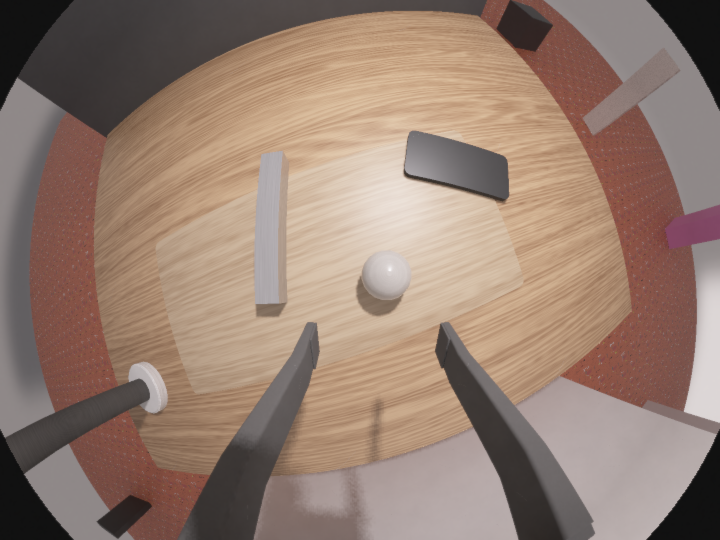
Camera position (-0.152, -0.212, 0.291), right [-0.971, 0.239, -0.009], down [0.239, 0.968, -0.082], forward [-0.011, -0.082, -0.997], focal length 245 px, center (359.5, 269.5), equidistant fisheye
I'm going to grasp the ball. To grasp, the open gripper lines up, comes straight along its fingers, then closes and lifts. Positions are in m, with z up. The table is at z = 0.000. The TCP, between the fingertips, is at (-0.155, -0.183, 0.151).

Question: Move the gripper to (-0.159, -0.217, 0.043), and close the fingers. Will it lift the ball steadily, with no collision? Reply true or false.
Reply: false
